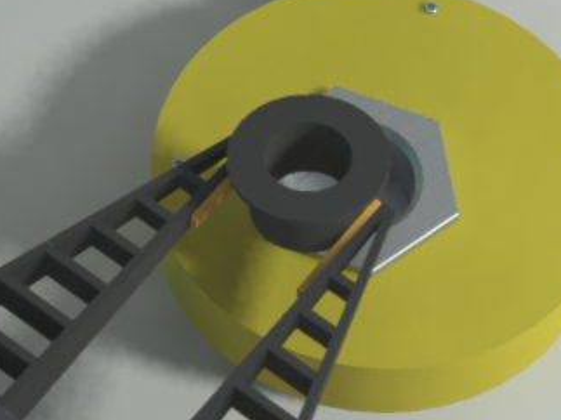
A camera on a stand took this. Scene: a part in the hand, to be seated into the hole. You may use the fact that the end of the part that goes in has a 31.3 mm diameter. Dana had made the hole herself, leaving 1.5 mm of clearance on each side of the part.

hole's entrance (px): (353, 176)
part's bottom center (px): (307, 205)
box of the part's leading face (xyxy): [248, 159, 366, 252]
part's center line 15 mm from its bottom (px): (308, 169)
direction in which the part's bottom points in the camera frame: [0.00, 0.62, 0.78]
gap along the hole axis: 13 mm
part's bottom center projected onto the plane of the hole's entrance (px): (306, 230)

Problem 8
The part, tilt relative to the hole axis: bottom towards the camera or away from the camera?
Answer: towards

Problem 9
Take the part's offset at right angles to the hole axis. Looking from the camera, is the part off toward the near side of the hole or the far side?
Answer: Near side

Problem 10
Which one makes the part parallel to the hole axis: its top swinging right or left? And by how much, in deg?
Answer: 2° right
